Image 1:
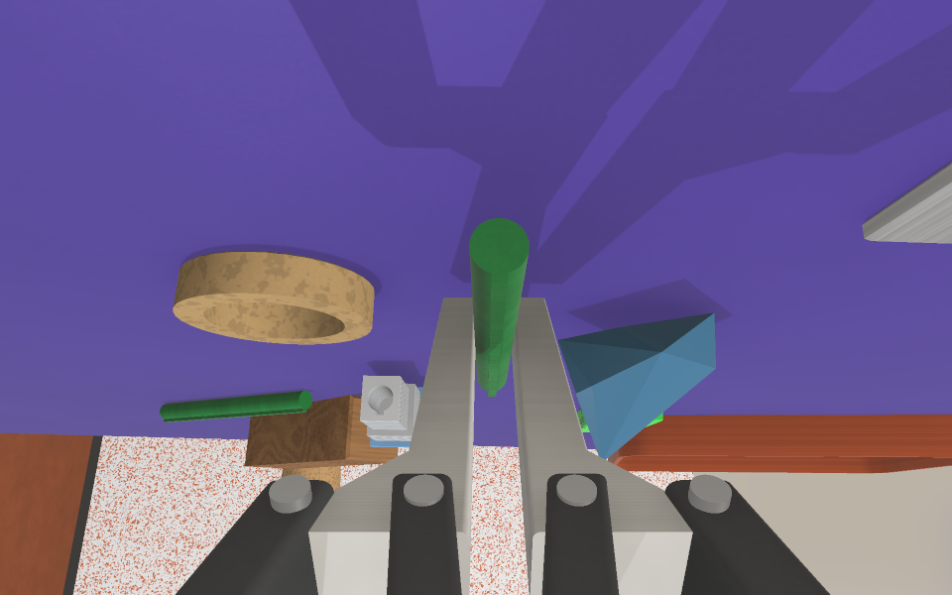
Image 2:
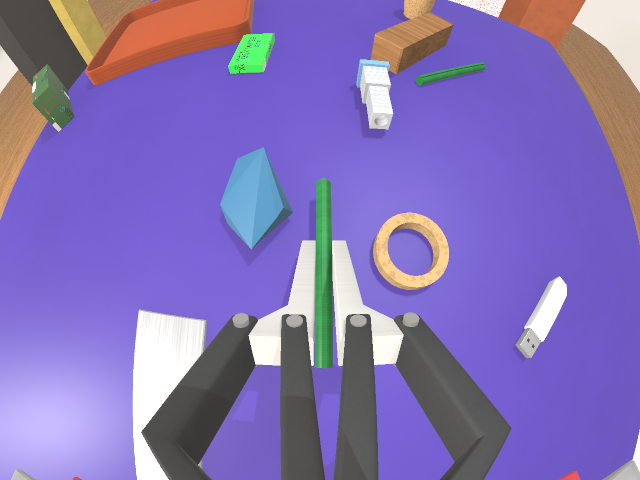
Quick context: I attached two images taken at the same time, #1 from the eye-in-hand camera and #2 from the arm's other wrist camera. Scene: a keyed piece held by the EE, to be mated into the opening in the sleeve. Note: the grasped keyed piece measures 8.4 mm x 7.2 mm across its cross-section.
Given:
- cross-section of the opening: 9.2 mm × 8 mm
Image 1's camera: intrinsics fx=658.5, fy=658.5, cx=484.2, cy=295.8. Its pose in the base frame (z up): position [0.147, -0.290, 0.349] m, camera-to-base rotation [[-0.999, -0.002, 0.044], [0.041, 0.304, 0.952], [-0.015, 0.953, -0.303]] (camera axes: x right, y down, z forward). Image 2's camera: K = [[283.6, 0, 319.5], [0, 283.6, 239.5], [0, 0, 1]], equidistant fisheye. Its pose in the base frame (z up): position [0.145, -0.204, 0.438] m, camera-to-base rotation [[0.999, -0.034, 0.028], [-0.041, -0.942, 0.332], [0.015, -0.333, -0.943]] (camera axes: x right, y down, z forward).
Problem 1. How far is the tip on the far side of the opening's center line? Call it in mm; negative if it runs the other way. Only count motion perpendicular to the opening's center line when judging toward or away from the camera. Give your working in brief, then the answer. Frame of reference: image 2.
Image 2: tip at (323, 183), opening at (381, 121)
Image 1: tip at (491, 376), opening at (380, 398)
Let g be the gap along the axis, d the offset away from image 2's camera, and s the offset to the right in image 2
s ≈ -33.1 mm
In image 2 it looks 25.2 mm out along the axis: 0.74 g + 0.67 d + 0.09 s = 25.2
In image 1 it looks 22.4 mm across the axis (right is positive): 0.6 d - 0.8 s = 22.4
Solving: g = 44.2 mm, d = -6.8 mm
So: -6.8
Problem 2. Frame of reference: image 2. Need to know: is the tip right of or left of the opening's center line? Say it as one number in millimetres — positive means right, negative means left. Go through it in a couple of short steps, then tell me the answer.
Tip at (323, 183), opening at (381, 121)
Gap along the axis ≈ 44.6 mm
Pushed straight in, it lands at (323, 117)
Its miss has a component of 57.7 px left
Scale that way ≈ 1.74 px/mm
Offset = 57.7 / 1.74 = 33.2 mm
So: -33.2
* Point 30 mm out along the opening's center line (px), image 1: (363, 380)
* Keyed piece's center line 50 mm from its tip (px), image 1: (495, 321)
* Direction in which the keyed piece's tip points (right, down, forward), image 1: [0.00, 0.30, 0.95]
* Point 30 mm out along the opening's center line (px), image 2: (387, 162)
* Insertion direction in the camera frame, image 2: [0.00, -0.94, 0.33]
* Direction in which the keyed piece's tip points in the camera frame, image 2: [0.00, -0.94, 0.33]
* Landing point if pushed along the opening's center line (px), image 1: (490, 404)
